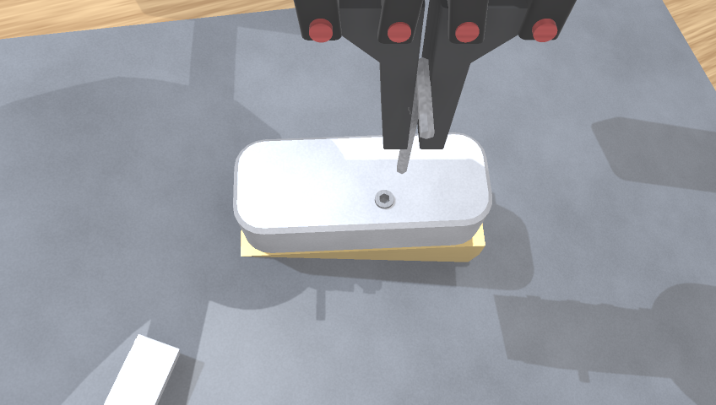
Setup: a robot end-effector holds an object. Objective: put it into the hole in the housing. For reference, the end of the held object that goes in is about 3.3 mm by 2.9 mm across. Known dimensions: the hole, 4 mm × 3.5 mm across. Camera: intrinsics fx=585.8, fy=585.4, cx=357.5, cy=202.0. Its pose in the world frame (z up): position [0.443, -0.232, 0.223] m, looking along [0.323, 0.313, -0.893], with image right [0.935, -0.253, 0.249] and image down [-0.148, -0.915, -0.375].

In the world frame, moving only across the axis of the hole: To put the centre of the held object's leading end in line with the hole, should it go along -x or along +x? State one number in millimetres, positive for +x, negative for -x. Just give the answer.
-1.3
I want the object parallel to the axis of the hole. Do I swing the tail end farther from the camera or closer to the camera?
Closer
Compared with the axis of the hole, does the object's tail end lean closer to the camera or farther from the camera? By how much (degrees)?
2° farther
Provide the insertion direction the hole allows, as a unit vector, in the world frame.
[0.23, -0.05, -0.97]
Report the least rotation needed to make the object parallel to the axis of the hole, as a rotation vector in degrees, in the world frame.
[2, -1, 0]
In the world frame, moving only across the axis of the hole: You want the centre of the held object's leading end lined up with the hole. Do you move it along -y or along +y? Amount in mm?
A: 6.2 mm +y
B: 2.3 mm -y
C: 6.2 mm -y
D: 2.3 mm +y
A
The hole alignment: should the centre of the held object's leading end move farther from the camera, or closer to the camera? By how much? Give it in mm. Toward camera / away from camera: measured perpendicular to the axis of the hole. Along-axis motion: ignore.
5.0 mm farther
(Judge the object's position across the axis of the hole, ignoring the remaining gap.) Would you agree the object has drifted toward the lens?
Yes
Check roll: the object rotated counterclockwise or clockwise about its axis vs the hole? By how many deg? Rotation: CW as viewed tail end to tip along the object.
Hard to tell from this view: probably between 10° clockwise and 18° counterclockwise. I'd look again from closer, or from another side.
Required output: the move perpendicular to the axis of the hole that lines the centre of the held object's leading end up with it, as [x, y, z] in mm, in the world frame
[-1.3, 6.2, -0.6]
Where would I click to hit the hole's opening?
(384, 198)
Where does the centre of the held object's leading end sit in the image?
(401, 169)
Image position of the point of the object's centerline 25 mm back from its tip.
(410, 125)
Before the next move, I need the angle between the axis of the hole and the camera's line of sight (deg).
23
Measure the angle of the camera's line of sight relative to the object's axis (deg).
28
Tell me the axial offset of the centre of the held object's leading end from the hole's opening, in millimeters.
36.4
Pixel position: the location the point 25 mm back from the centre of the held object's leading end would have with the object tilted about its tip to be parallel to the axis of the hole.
(409, 128)
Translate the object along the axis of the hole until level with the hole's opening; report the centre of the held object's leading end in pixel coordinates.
(392, 213)
